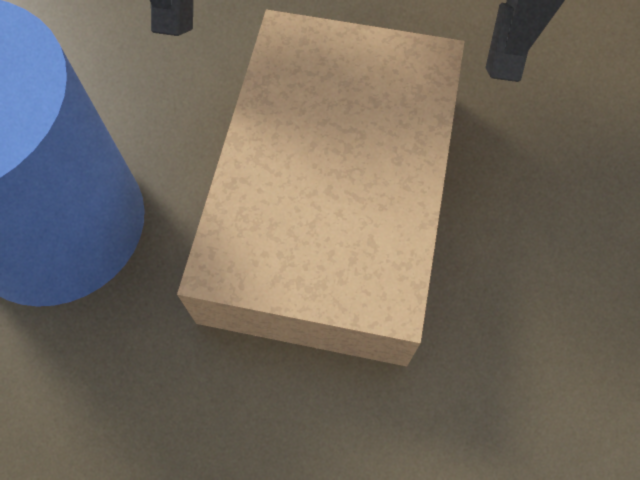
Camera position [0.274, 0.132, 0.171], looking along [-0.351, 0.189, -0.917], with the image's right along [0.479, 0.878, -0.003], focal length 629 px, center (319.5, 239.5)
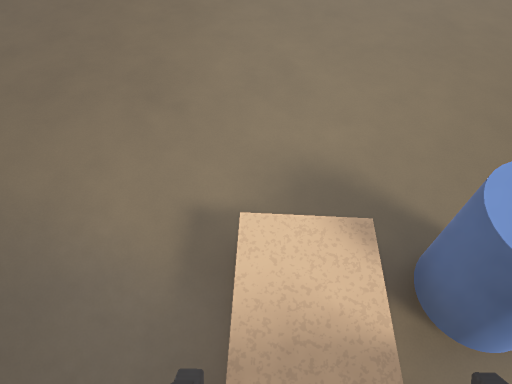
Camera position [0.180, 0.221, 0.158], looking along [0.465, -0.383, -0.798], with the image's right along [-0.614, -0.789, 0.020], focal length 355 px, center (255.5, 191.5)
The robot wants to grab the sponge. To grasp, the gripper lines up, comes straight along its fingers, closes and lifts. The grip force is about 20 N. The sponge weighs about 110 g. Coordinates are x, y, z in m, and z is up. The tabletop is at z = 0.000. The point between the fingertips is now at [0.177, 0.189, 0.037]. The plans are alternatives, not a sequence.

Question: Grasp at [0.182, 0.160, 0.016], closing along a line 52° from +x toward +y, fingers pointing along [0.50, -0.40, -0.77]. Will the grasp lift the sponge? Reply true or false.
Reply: false

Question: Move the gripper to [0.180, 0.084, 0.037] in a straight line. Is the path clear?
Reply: No

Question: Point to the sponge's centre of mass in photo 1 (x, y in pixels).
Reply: [333, 179]

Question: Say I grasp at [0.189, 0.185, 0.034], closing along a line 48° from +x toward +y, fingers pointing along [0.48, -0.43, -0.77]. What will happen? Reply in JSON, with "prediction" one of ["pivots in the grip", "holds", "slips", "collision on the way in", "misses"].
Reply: {"prediction": "misses"}

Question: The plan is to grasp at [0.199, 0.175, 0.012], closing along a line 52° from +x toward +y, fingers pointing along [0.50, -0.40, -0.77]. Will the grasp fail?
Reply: No.

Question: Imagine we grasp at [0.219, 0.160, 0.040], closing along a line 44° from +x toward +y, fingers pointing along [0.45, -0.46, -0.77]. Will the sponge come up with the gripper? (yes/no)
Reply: no

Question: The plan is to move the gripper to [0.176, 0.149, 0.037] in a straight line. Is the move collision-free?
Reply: No

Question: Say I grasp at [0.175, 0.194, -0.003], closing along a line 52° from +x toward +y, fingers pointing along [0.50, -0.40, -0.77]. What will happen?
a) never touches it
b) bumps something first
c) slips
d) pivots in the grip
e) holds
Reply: b
